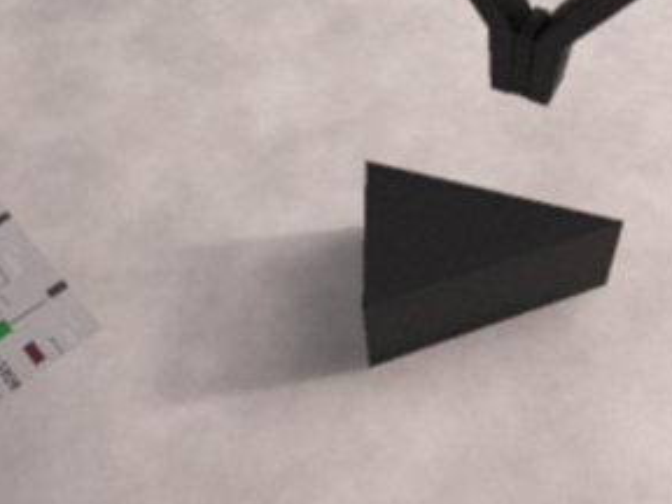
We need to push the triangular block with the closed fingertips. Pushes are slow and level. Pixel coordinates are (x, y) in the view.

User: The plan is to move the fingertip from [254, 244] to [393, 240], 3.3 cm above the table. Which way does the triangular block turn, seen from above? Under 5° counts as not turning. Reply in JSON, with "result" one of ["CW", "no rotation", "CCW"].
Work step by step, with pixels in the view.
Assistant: In the view, it goes mostly right.
The center of mass is at [449, 259]. Projected to the push's height, it's at [450, 241].
The push's line passes through the center of mass.
Pushing right, through the center of mass, slides it with almost no turn.
Answer: {"result": "no rotation"}
